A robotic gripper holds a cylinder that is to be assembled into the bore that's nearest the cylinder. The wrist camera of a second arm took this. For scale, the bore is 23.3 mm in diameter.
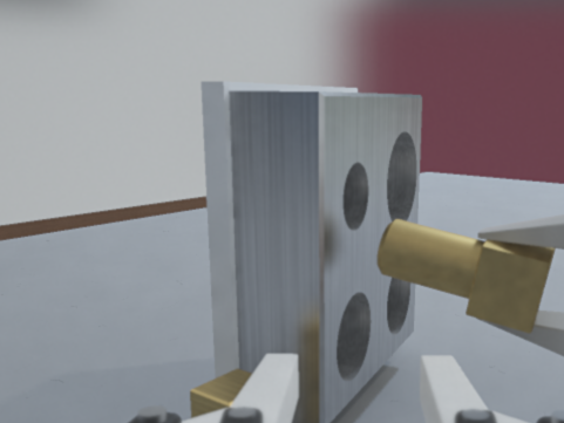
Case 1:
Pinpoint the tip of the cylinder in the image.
(385, 245)
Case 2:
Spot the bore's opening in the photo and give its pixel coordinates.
(356, 196)
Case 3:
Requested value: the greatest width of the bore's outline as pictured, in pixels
68 px
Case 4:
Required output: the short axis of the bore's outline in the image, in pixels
25 px
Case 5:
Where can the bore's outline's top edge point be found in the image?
(359, 162)
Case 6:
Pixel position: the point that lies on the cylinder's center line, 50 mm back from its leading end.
(531, 284)
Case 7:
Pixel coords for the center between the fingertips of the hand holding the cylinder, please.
(477, 272)
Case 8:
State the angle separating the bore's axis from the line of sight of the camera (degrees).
68°
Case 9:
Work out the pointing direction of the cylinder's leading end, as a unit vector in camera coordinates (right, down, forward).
[-0.92, -0.26, 0.28]
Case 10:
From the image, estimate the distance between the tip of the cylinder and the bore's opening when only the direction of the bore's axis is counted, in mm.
11 mm
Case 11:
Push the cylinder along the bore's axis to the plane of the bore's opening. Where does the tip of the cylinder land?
(356, 242)
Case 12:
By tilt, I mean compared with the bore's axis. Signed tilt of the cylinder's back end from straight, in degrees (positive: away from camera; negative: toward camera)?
+4°
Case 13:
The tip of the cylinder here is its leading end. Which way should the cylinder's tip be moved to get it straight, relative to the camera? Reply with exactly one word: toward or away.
away
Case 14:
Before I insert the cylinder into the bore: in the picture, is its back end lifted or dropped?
Dropped
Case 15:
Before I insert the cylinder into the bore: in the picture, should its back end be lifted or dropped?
Lifted
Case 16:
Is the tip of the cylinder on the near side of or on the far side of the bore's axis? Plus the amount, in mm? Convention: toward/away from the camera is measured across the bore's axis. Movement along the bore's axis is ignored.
Far side, 3 mm
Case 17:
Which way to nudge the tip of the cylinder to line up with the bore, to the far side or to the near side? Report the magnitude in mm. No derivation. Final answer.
Near side, 3 mm
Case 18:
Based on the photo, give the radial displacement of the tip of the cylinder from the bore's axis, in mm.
16 mm
